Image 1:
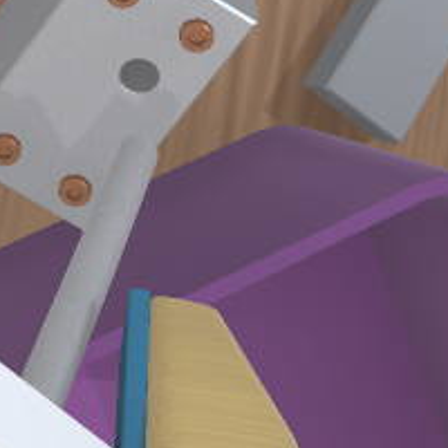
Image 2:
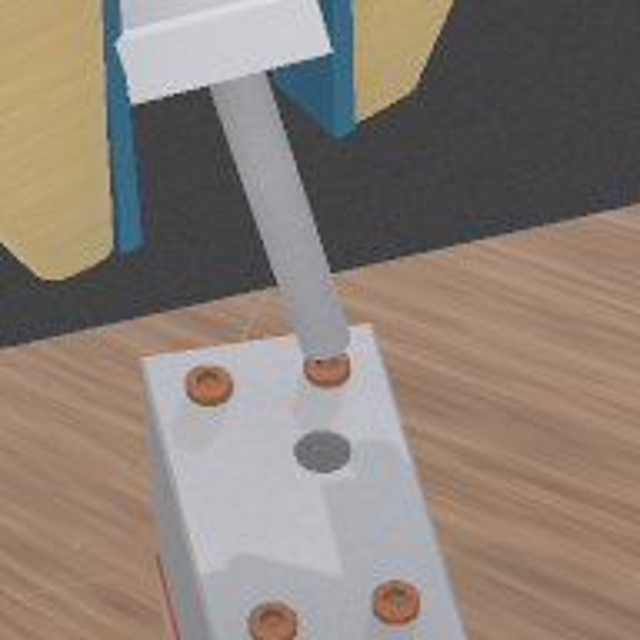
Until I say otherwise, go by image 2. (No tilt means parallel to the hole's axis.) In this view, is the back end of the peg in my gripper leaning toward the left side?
Yes
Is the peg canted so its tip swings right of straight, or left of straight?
Right
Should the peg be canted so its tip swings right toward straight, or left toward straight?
Left
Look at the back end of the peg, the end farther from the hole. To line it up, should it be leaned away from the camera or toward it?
Away
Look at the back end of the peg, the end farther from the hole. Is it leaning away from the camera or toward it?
Toward it
